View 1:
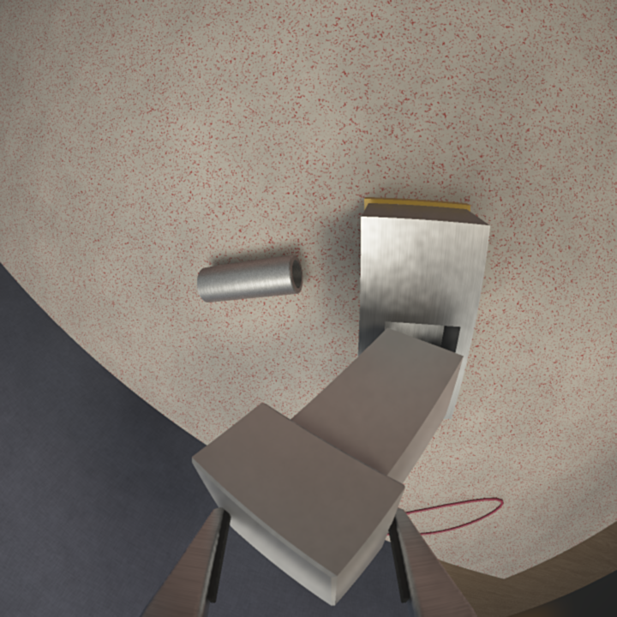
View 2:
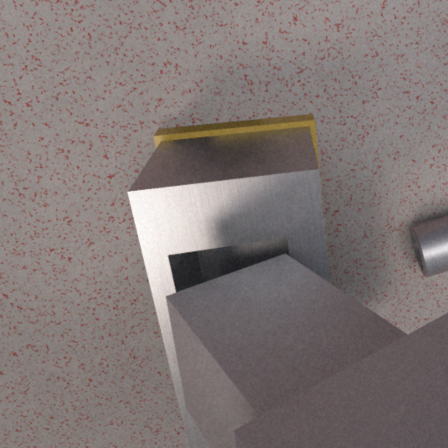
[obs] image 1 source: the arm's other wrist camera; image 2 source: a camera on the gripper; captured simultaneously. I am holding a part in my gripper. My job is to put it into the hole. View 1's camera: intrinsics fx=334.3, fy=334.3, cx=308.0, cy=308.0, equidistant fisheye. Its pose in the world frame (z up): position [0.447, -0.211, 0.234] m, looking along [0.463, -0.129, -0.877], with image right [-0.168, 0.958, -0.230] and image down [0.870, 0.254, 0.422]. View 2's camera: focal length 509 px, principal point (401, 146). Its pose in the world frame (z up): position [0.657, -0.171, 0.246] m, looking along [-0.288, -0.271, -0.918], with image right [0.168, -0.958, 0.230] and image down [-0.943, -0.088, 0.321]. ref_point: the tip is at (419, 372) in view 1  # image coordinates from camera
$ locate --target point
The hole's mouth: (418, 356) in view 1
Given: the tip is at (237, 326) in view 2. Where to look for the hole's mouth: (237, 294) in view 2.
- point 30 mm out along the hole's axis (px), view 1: (421, 390)
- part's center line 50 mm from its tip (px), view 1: (367, 439)
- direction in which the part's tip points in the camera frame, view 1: [0.64, -0.43, 0.64]
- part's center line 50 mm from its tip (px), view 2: (311, 404)
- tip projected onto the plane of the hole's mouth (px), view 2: (240, 297)
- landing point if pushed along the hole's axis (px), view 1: (417, 354)

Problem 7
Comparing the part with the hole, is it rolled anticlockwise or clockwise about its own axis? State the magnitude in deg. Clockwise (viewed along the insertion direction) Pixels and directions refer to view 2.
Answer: clockwise, 2 degrees

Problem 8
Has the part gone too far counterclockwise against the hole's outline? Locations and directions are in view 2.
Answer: No

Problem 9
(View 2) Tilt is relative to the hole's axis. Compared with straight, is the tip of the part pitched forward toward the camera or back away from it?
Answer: The tip is pitched back away from the camera.

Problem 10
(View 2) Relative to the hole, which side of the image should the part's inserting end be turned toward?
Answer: Right

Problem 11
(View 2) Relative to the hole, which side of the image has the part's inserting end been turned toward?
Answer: Left

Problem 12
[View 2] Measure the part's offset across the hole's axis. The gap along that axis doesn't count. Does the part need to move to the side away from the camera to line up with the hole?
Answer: No

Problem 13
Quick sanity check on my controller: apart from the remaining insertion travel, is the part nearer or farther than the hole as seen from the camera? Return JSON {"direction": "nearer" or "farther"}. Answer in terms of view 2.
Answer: {"direction": "farther"}

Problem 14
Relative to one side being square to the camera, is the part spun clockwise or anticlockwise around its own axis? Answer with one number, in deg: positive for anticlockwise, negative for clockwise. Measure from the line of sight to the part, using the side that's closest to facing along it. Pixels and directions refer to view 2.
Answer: -28

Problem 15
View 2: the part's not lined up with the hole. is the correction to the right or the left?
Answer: to the left

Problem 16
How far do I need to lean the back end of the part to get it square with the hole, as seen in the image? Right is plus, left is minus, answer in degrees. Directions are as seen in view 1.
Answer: 27°
